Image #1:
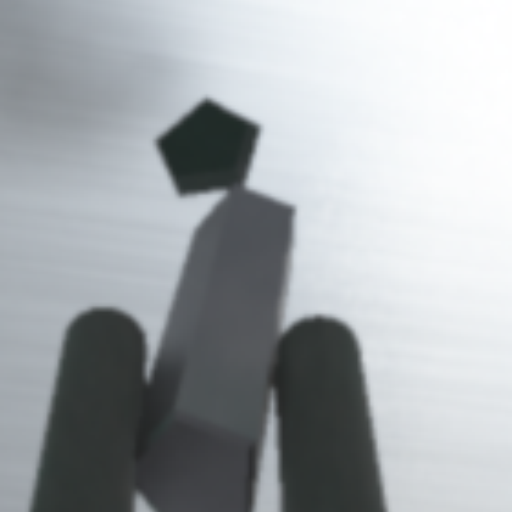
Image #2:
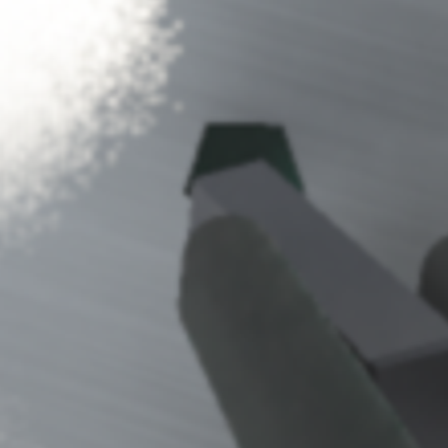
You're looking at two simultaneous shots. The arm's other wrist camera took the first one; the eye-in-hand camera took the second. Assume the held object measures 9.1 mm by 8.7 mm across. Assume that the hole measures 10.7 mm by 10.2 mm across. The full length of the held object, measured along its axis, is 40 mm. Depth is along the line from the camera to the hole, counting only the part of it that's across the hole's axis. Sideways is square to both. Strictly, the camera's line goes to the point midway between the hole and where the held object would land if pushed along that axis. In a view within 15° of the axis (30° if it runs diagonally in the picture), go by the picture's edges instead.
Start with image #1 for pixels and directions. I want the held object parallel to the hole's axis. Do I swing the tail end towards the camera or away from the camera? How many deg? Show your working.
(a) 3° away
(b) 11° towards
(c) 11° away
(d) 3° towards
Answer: Leading end at [249, 231]
30 mm back along its center line: [211, 399]
If it were straight, that would be at [345, 425]
The difference has a component of 70.0 px towards the camera
At about 11.93 px/mm, that's 70.0 / 11.93 = 5.9 mm
Its tail end leans asin(5.9 / 30) = 11° that way, so its leading end points away from the camera
Final answer: c
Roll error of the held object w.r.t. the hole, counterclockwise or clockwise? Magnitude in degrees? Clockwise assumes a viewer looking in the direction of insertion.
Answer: counterclockwise, 12°
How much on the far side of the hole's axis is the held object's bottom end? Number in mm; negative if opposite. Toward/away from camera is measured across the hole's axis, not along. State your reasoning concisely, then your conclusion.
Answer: Leading end at [249, 231], hole at [209, 150]
Gap along the axis ≈ 17.4 mm
Pushed straight in, it lands at [209, 149]
Its miss has a component of 0.9 px towards the camera
Scale that way ≈ 9.27 px/mm
Offset = 0.9 / 9.27 = 0.1 mm
Final answer: -0.1
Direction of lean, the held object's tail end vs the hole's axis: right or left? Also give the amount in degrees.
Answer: left, 15°
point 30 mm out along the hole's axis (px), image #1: [285, 304]
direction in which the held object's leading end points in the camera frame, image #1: [0.12, -0.25, 0.96]
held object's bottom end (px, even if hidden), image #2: [236, 214]
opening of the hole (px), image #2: [244, 174]
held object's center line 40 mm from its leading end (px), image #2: [427, 408]
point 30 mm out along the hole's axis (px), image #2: [230, 246]
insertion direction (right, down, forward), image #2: [0.25, -0.11, 0.96]
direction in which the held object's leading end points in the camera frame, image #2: [-0.06, -0.20, 0.98]
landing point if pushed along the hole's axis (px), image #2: [244, 175]
